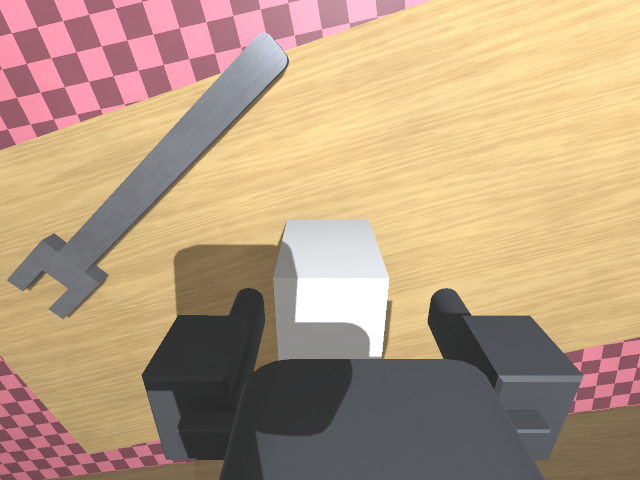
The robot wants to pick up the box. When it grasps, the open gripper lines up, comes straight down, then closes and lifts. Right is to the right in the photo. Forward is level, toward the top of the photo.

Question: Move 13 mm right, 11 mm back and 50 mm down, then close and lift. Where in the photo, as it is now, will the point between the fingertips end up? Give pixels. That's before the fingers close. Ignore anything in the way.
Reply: (363, 270)

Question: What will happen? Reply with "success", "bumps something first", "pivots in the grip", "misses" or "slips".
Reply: bumps something first
